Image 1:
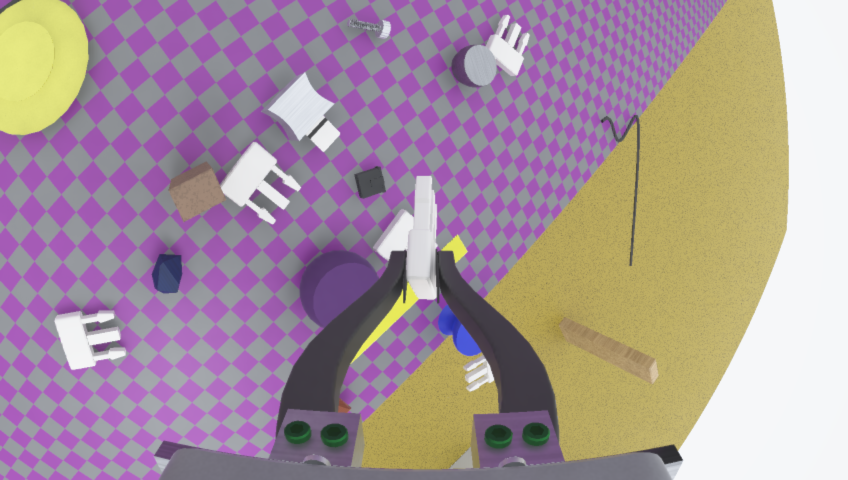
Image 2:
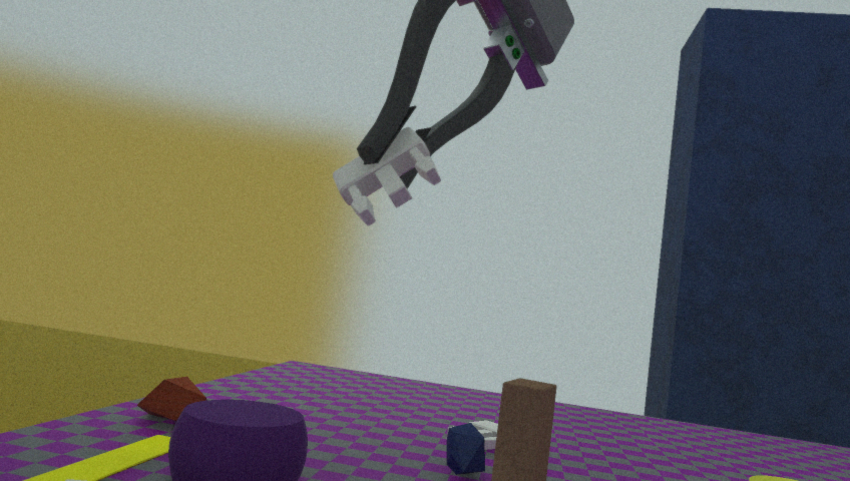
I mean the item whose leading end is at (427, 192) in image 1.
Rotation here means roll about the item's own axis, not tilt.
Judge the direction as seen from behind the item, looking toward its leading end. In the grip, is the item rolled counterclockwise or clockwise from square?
Counterclockwise
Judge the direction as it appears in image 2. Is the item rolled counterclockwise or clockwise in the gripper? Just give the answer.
Clockwise
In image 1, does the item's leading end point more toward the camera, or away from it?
Away
